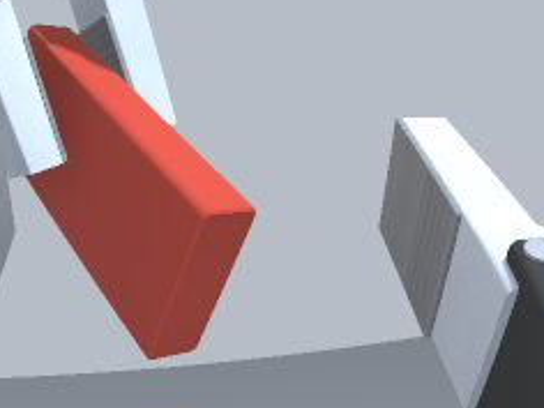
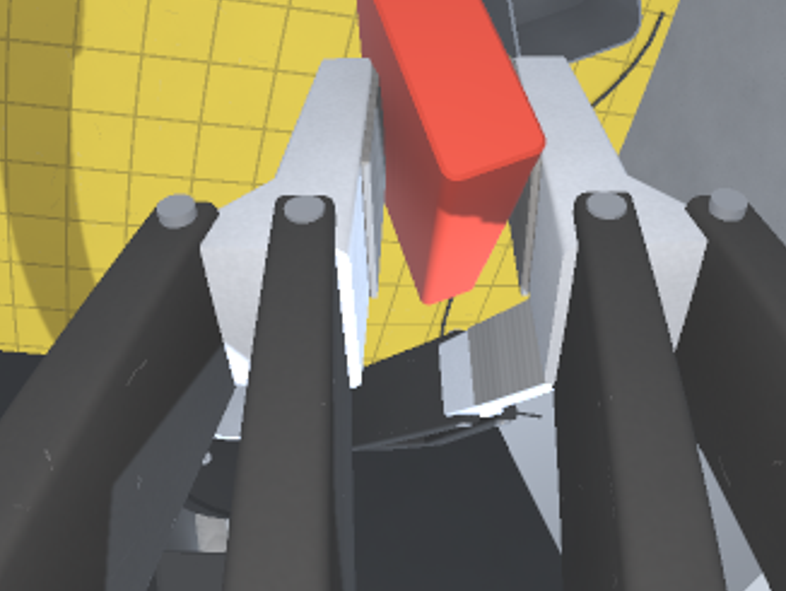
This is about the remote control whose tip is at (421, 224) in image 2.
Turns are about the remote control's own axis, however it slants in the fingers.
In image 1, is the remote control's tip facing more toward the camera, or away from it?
Toward
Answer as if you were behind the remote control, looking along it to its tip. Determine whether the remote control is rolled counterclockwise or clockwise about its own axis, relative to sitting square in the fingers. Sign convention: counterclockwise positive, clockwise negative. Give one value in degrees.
+19.6
